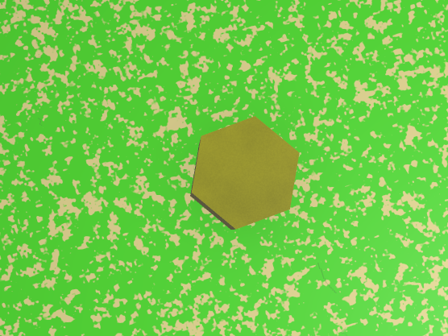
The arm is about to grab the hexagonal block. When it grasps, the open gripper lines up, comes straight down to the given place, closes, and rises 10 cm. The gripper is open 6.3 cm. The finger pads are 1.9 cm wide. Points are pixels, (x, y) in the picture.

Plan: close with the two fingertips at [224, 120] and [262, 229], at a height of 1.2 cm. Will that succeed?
Yes
